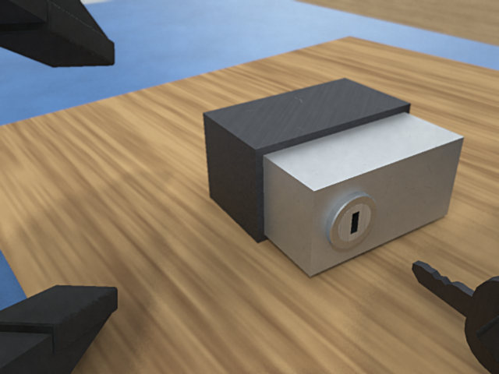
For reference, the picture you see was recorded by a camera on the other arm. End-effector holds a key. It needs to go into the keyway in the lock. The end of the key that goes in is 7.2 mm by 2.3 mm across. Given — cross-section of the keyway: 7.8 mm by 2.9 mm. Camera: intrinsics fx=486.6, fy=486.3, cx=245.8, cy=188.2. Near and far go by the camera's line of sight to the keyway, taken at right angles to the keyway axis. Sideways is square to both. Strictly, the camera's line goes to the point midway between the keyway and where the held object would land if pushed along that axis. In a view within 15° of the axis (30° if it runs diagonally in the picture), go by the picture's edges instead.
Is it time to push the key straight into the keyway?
Yes. It's lined up and straight, so guide it straight in.
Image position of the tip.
[415, 264]
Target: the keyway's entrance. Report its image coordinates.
[354, 222]
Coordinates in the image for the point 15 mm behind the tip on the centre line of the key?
[461, 297]
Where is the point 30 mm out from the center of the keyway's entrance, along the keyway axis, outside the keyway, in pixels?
[431, 277]
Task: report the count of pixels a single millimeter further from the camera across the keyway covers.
1.9
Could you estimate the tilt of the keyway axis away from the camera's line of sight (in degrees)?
54
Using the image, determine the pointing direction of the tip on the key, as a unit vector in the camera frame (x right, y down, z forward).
[-0.51, -0.43, 0.74]
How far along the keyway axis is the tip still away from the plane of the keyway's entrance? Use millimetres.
24 mm
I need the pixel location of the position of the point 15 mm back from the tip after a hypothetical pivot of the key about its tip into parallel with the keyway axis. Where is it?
[461, 297]
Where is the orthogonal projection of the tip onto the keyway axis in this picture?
[414, 265]
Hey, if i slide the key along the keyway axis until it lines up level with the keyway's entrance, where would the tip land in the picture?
[355, 222]
